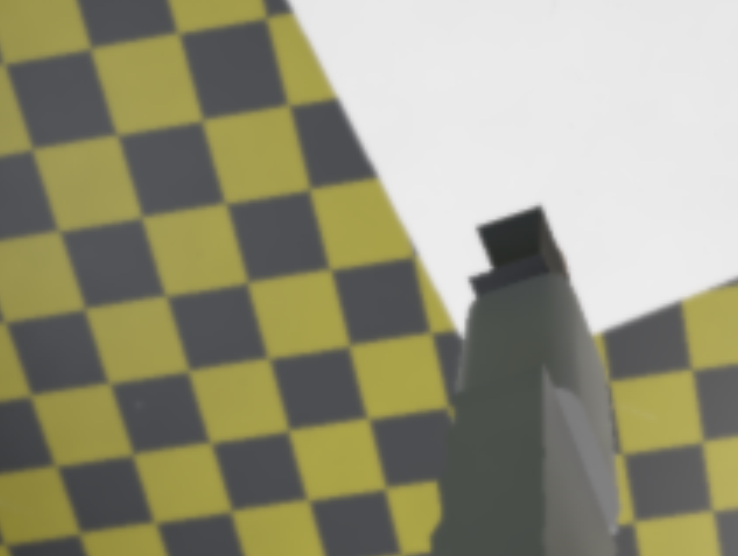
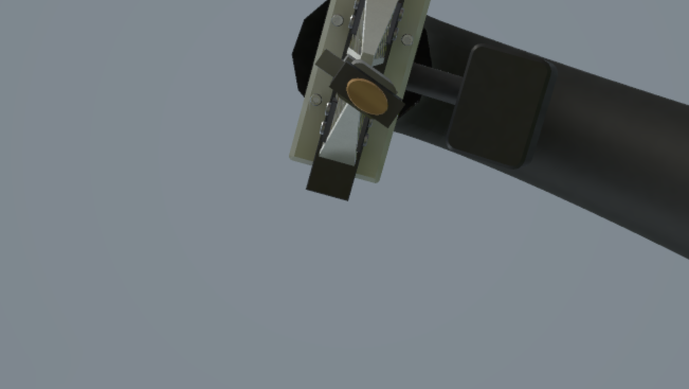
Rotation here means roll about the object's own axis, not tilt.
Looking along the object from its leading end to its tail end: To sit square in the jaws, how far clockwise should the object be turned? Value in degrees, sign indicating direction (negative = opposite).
-20
